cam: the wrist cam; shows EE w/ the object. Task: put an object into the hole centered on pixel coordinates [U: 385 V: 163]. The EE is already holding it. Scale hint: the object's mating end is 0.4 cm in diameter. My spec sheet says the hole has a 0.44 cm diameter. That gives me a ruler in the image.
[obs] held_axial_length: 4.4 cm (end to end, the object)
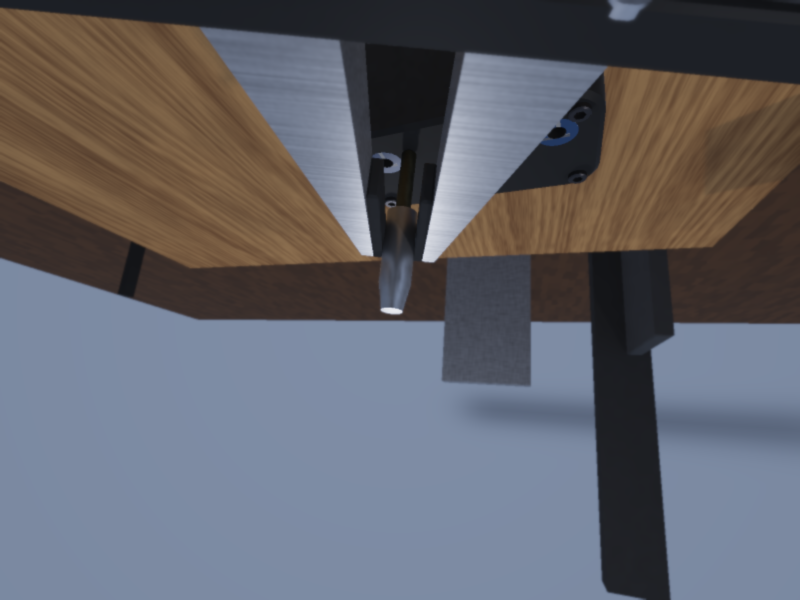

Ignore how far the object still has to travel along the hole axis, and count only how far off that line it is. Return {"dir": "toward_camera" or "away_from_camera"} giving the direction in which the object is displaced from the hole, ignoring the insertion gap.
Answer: {"dir": "toward_camera"}
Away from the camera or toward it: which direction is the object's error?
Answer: Toward the camera.
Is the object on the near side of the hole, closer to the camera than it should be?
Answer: Yes
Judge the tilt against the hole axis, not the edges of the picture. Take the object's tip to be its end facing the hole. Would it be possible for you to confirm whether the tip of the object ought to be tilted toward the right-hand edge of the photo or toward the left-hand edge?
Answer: It ought to be tilted toward the left-hand edge.
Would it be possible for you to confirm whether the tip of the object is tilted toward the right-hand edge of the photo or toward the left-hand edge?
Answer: It is tilted toward the right-hand edge.
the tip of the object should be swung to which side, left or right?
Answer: left
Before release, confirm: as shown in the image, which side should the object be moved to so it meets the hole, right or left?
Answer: Left
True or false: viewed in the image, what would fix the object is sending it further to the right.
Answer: False
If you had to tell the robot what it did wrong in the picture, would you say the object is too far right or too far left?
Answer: I'd say it's too far right.
